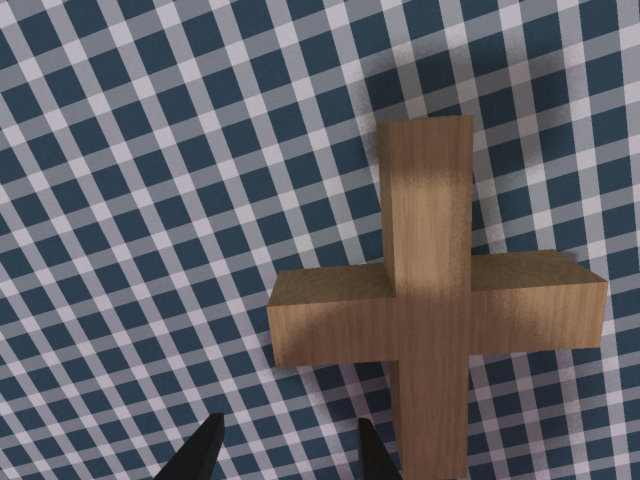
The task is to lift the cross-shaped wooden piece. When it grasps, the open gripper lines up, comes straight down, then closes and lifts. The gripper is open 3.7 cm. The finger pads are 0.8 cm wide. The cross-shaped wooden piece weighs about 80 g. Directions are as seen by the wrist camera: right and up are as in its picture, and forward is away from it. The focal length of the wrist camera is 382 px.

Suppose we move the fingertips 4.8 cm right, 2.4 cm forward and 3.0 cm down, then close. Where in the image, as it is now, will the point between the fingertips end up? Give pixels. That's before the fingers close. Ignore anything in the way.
[437, 477]

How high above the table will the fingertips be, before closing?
3.4 cm

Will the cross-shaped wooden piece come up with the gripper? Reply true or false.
false
